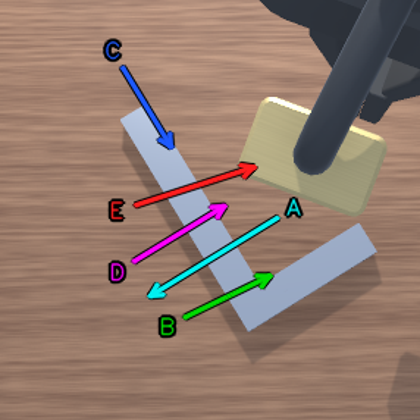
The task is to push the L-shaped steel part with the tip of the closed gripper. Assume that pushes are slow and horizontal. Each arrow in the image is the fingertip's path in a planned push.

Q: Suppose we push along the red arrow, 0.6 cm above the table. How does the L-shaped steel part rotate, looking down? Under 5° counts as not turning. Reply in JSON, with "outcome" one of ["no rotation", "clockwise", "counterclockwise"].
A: {"outcome": "clockwise"}
